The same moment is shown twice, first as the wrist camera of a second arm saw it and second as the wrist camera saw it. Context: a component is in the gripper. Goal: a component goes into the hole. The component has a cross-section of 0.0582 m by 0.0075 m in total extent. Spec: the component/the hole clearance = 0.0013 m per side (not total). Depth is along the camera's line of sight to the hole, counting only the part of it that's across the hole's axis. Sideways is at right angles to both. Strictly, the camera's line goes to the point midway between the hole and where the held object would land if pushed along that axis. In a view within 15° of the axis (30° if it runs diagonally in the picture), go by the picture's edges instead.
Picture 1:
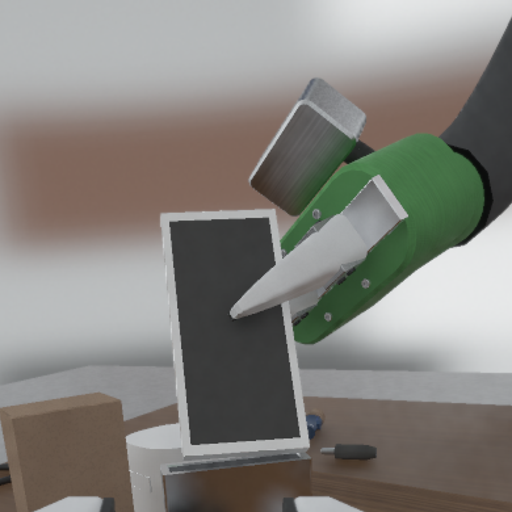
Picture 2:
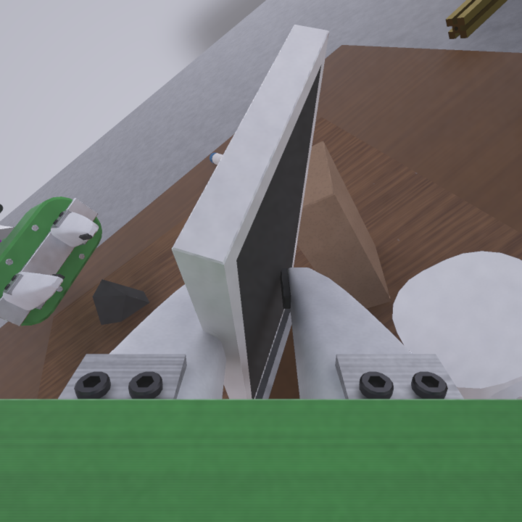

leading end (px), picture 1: (246, 454)
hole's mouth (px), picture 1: (234, 461)
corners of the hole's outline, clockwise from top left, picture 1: (168, 465), (295, 451), (301, 457), (170, 471)
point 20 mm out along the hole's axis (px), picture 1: (232, 419)
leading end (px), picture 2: (263, 348)
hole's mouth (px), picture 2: (270, 340)
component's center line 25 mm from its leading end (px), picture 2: (263, 329)
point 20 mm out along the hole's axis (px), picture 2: (248, 319)
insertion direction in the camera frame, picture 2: [0.50, 0.60, 0.62]
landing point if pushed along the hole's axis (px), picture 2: (266, 351)
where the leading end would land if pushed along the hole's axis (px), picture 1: (246, 460)

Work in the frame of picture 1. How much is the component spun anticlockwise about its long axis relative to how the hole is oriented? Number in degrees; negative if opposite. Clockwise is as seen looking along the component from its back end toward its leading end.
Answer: -0.9

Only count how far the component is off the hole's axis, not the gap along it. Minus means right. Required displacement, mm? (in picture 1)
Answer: 5.5 mm

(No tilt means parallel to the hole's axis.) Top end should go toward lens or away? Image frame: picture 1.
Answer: toward

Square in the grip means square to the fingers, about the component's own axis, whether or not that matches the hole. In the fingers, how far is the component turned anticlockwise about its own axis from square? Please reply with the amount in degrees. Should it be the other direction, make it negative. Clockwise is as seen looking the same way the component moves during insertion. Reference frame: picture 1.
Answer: -18.7

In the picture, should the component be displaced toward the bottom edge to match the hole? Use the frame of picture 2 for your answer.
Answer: No
